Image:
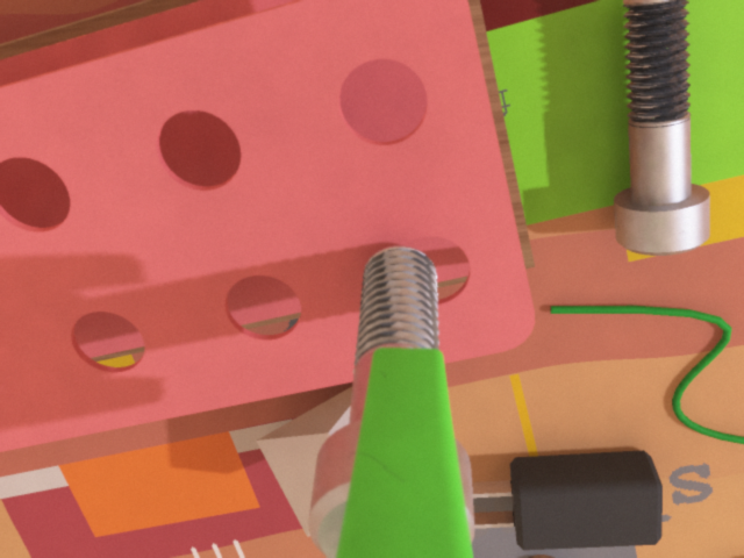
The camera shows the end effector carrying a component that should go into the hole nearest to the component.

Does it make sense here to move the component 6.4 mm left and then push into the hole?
No. That move goes the wrong way. Swing the component's rear end 7° toward the camera, pivoting on its tip. Move the component 6.4 mm right. Then push it straight in.
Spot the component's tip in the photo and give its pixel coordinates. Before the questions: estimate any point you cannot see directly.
(400, 274)
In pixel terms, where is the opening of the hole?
(430, 271)
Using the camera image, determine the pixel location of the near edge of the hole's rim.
(430, 236)
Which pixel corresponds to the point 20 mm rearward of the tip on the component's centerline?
(397, 336)
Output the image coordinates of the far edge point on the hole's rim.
(429, 305)
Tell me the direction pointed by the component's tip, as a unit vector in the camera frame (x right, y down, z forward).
[0.05, -0.61, 0.79]
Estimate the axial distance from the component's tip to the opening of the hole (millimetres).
1.0 mm
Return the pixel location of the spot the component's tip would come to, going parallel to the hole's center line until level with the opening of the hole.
(400, 272)
